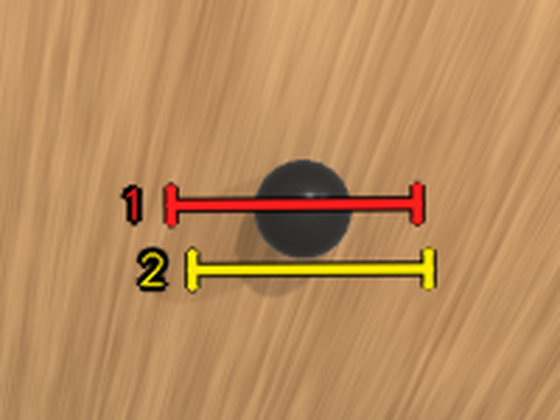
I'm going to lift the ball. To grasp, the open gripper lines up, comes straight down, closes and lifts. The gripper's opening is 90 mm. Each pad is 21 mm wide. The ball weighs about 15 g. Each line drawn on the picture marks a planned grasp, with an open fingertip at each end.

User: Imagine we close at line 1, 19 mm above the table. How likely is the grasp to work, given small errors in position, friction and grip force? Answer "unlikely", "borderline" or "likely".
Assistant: likely
